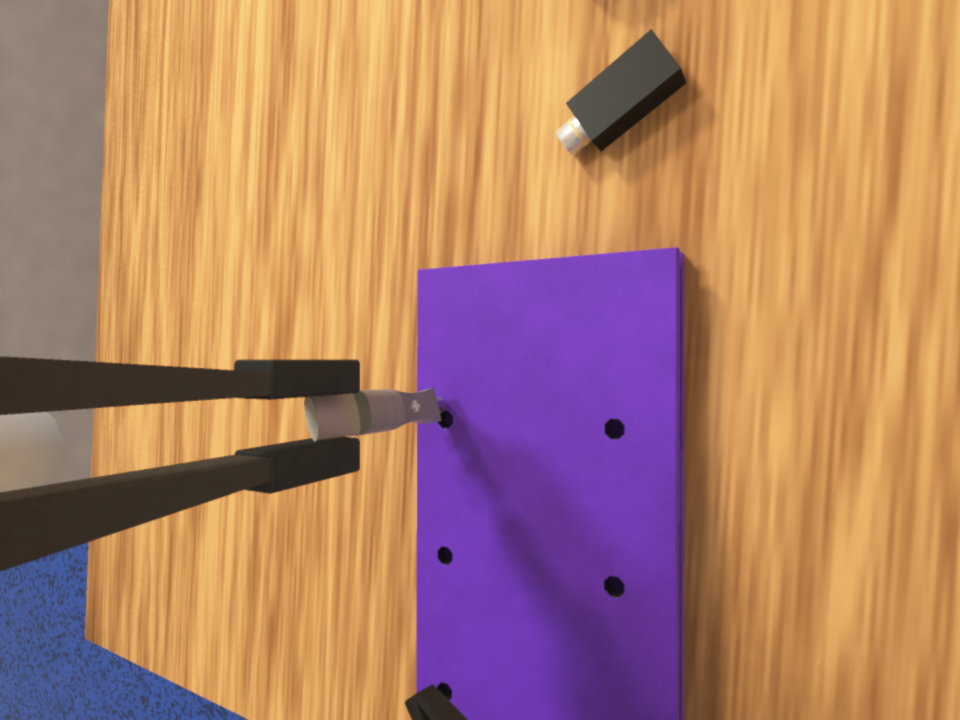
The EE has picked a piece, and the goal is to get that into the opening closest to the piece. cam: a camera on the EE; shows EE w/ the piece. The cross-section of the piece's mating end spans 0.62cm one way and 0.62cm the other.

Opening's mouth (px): (445, 419)
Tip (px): (443, 404)
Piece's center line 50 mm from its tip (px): (360, 412)
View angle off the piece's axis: 31.5°
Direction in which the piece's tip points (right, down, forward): [0.47, 0.02, 0.88]
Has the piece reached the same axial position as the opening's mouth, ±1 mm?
Yes
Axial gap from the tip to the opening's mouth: 0 mm
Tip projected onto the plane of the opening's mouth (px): (443, 404)
